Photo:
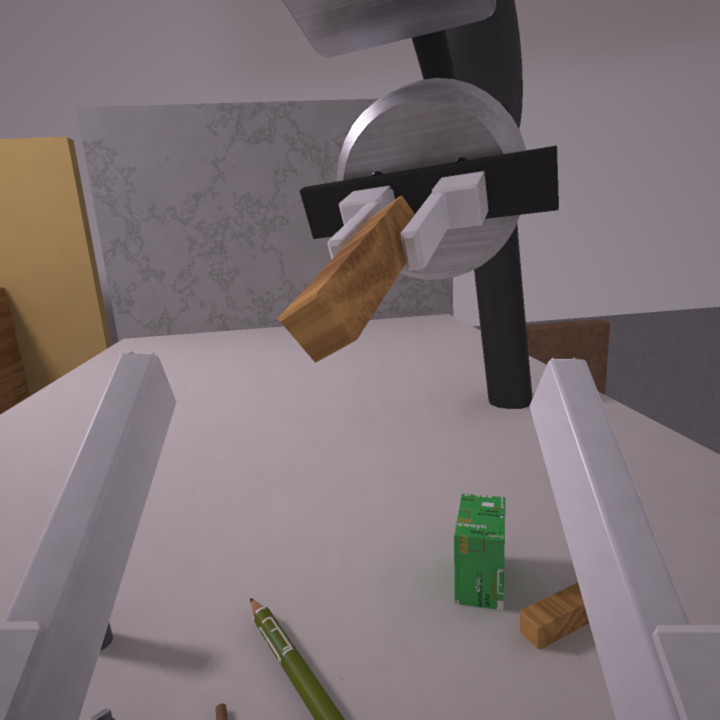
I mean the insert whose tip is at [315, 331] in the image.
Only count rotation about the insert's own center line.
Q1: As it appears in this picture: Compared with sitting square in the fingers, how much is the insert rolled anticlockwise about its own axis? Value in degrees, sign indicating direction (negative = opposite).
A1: 26
